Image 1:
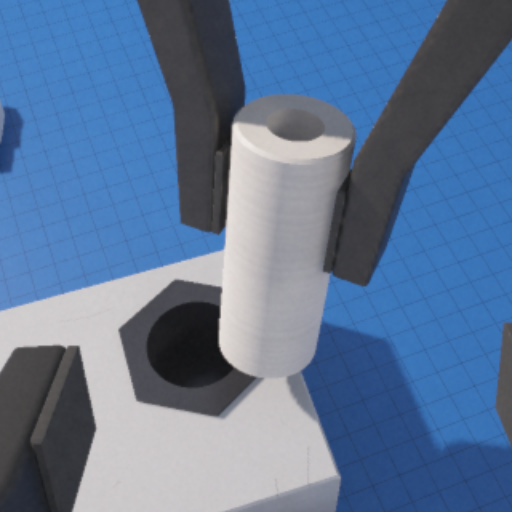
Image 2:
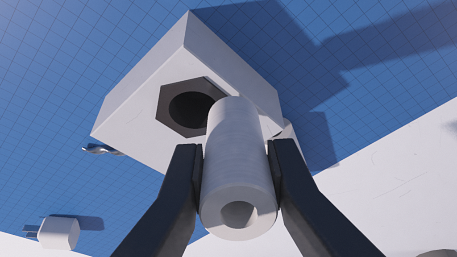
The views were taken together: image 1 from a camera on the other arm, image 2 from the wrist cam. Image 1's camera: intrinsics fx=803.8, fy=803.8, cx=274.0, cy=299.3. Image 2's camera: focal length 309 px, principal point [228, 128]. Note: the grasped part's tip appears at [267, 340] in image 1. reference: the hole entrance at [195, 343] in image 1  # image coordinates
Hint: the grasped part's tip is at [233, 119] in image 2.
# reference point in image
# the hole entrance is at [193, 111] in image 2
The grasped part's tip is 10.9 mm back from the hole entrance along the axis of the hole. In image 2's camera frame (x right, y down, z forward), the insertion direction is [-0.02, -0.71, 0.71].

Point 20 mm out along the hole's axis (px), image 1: [186, 305]
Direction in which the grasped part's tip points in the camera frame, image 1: [-0.09, 0.71, 0.70]
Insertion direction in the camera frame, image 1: [0.02, 0.51, 0.86]
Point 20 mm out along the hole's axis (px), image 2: [191, 139]
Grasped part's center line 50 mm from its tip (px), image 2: [237, 186]
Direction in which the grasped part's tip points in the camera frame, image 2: [-0.01, -0.49, 0.87]
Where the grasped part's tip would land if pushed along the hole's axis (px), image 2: [232, 104]
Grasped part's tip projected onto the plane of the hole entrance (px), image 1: [268, 360]
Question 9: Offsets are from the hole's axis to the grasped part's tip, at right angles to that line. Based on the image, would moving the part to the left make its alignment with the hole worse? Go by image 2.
No
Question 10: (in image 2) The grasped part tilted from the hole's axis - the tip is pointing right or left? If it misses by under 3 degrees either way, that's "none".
none
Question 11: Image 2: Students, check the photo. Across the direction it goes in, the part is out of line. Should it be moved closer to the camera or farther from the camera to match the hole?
Farther
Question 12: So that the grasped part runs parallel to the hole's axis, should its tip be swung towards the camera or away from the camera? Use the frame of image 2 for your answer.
Towards
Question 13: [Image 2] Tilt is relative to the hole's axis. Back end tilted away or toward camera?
toward
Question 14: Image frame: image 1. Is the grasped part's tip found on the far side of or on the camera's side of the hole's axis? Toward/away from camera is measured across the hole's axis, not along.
Camera's side
